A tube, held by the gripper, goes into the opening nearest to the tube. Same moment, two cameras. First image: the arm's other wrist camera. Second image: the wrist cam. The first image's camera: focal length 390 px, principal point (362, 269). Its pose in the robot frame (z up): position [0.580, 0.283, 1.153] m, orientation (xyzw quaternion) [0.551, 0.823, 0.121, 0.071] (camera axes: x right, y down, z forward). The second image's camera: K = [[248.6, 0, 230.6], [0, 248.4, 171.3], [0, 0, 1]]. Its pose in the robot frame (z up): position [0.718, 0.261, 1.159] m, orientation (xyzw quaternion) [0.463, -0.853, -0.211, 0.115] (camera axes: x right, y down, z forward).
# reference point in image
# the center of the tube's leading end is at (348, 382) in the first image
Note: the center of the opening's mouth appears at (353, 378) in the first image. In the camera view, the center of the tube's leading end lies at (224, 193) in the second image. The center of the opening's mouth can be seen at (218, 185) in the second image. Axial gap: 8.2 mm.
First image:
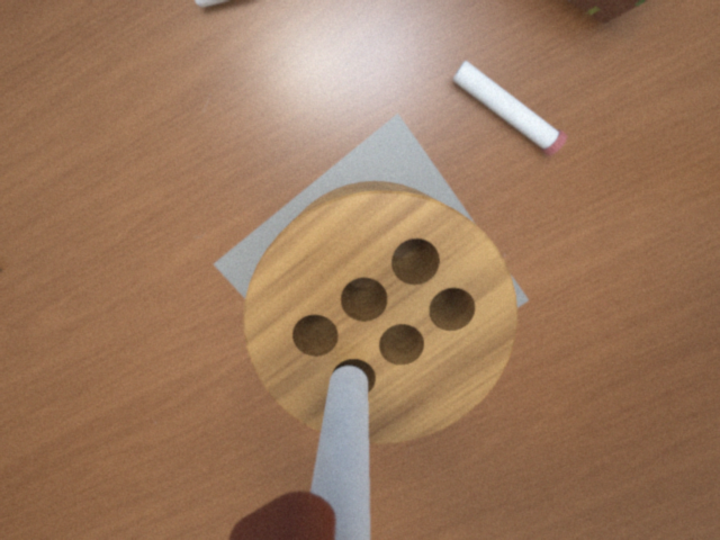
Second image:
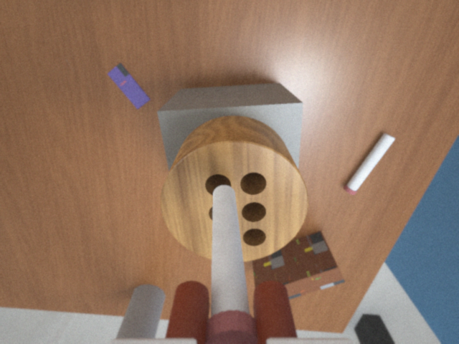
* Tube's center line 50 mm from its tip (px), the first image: (340, 494)
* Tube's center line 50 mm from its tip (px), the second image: (227, 257)
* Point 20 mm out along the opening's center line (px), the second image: (216, 203)
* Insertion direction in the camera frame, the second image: [0.00, -0.47, 0.88]
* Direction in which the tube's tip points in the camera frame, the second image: [-0.05, -0.47, 0.88]
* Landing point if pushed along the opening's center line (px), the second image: (224, 186)
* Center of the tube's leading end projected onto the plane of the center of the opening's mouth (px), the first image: (349, 369)
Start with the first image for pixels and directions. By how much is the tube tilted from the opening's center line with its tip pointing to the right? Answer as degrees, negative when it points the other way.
1.3
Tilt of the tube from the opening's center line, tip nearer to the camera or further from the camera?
Further
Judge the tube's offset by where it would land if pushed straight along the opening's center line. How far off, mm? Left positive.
2 mm
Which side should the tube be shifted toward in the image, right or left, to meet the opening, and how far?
Right, 2 mm
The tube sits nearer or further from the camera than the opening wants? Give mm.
Nearer, 4 mm.
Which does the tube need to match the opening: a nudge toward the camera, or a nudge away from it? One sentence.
It needs a nudge away from the camera.
